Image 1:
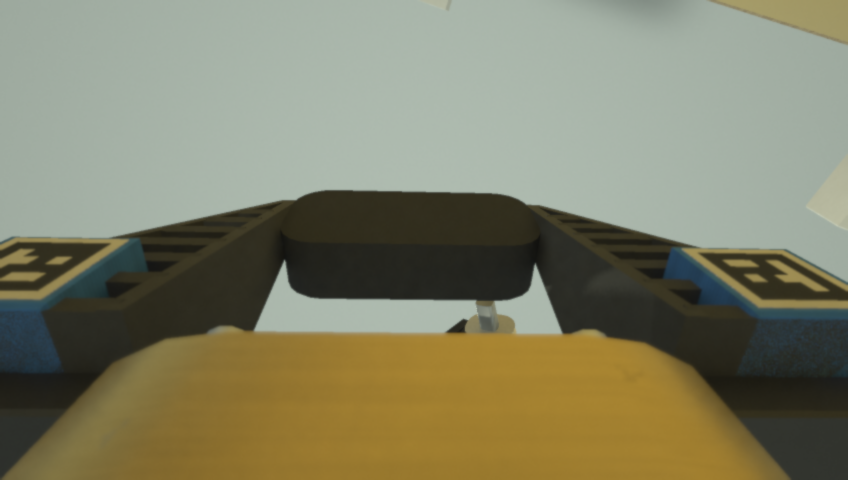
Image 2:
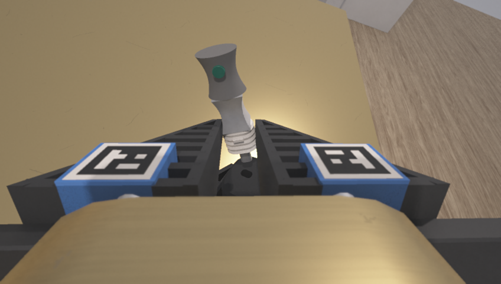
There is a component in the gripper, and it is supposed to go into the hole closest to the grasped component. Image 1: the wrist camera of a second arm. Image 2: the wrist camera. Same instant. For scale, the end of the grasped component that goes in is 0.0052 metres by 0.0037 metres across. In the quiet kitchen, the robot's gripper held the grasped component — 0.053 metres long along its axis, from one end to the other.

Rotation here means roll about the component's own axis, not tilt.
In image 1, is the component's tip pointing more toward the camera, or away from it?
Toward
